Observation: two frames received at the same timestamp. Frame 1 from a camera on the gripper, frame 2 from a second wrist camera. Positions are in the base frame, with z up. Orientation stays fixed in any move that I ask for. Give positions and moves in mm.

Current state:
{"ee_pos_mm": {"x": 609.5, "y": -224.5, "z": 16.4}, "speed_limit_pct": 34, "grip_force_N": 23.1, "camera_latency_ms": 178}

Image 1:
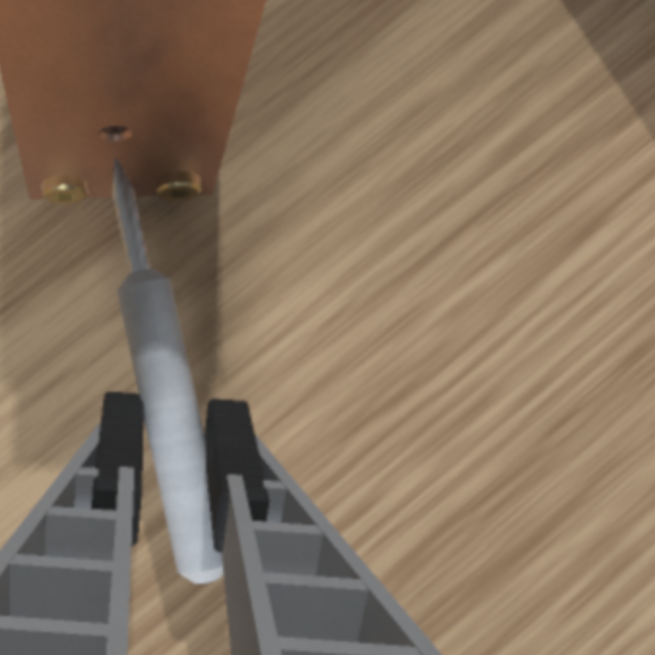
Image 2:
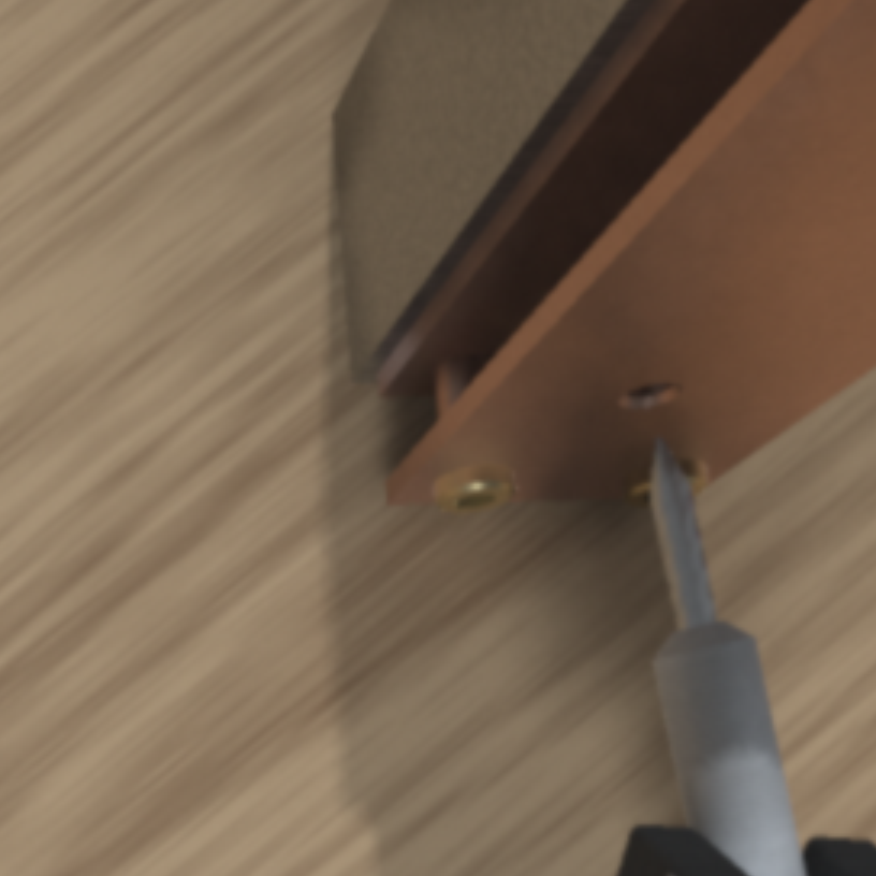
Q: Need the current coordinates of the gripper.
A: {"x": 609.5, "y": -224.5, "z": 16.4}
